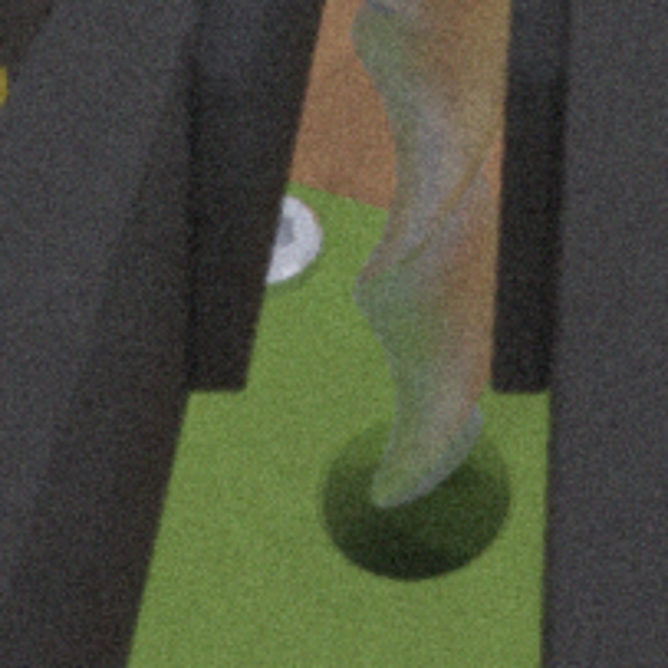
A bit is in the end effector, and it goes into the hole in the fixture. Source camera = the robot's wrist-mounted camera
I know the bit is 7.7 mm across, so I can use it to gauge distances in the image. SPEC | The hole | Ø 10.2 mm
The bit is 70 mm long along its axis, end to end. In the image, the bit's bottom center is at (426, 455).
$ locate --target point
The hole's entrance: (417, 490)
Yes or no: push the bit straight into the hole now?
Yes. It's lined up and straight, so push it straight in.
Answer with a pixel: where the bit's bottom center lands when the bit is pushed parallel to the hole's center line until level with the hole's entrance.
(425, 502)
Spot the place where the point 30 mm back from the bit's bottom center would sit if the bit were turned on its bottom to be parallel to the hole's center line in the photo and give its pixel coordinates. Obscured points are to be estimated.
(434, 86)
